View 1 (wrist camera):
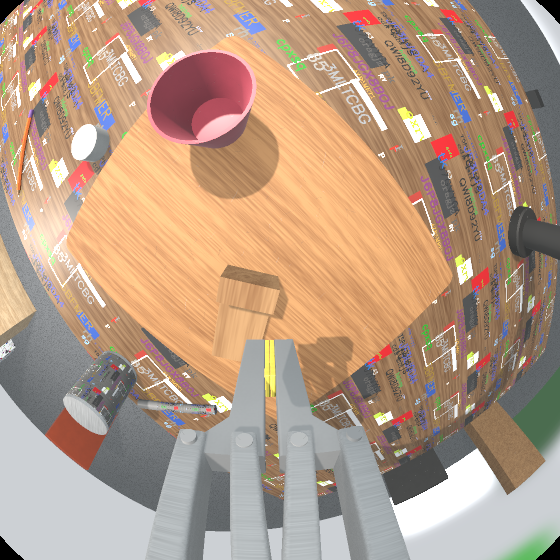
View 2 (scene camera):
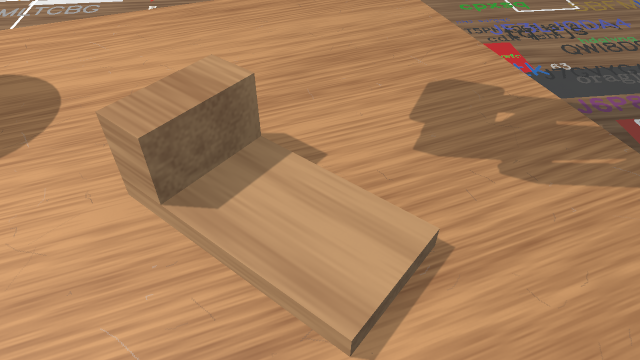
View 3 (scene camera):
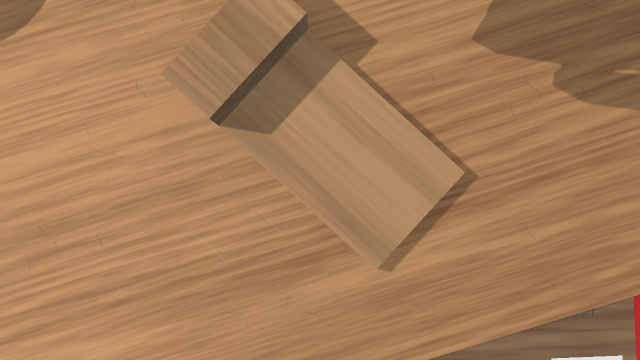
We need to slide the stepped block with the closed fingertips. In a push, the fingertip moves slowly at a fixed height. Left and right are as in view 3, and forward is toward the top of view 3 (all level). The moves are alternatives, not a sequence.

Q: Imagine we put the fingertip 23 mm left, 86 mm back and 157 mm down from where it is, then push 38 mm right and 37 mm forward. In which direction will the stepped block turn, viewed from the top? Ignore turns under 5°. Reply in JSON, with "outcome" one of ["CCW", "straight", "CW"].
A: {"outcome": "CW"}

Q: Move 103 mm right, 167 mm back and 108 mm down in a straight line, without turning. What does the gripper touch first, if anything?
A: Nothing

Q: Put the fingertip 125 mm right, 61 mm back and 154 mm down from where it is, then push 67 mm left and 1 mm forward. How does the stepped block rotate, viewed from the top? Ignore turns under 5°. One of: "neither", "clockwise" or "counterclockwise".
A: clockwise
